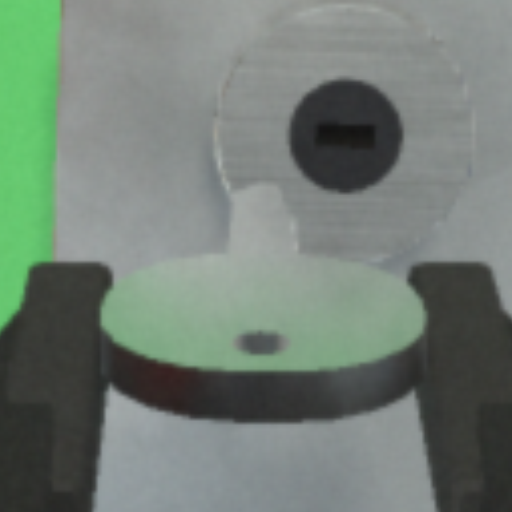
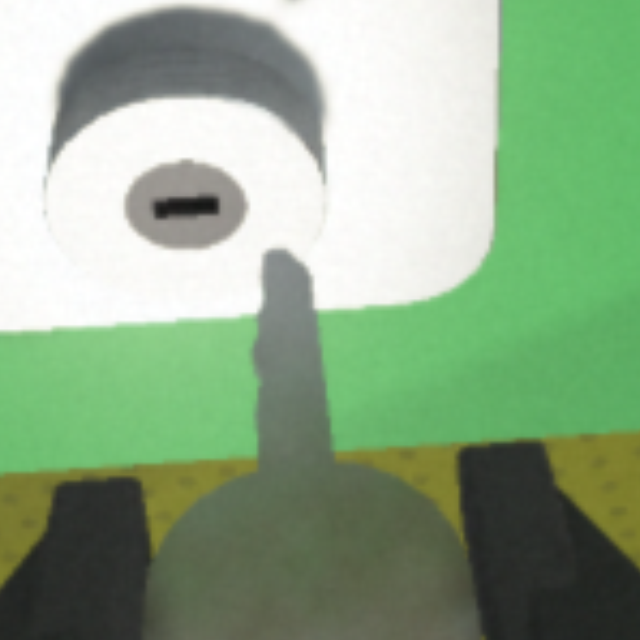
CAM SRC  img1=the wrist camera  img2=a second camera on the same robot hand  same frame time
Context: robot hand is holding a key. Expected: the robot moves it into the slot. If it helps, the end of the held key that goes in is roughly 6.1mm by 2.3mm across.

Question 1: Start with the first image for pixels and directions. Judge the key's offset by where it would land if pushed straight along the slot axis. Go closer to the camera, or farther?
Closer.
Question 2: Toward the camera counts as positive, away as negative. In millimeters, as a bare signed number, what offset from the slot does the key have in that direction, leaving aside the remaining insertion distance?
-1.2
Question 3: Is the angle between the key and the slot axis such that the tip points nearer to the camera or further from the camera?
further
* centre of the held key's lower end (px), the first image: (266, 195)
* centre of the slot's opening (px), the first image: (345, 135)
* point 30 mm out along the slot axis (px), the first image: (376, 235)
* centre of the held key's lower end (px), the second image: (275, 256)
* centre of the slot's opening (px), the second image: (185, 206)
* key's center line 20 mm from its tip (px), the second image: (294, 450)
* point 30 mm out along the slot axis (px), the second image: (178, 473)
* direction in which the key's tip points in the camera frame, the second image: [-0.07, -0.59, 0.81]
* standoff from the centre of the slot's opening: 10.5 mm
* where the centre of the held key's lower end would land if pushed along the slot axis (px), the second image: (272, 175)
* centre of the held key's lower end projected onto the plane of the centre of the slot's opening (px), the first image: (263, 163)
